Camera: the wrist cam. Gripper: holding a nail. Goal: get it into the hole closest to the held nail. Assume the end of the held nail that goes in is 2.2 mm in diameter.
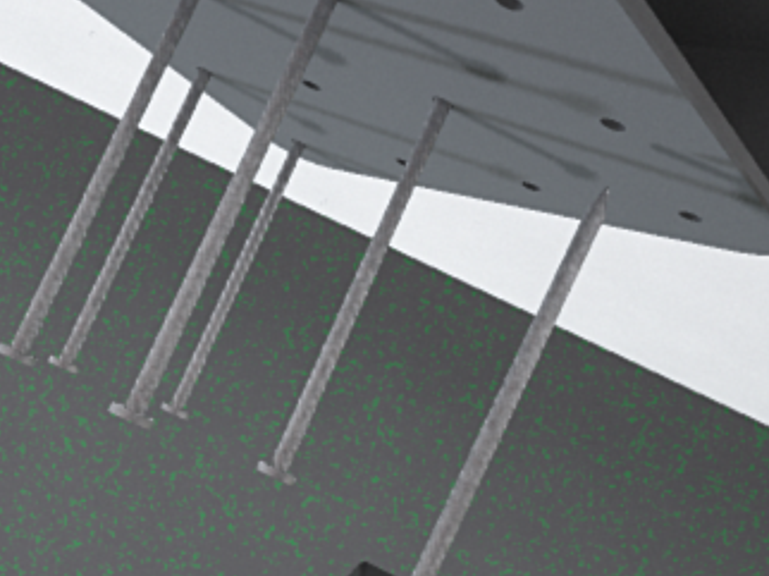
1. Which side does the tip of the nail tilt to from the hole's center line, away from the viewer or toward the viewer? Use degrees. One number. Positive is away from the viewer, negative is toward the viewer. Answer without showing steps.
4
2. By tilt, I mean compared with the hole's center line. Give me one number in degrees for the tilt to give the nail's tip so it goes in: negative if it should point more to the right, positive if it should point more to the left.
+2°
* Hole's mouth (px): [612, 125]
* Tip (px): [607, 187]
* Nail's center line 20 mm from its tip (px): [532, 346]
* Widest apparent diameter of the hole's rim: 27 px
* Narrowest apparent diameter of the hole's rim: 10 px
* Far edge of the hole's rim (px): [611, 129]
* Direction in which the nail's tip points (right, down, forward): [0.45, -0.87, 0.18]
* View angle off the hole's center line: 69°
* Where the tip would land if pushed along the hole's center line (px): [630, 134]
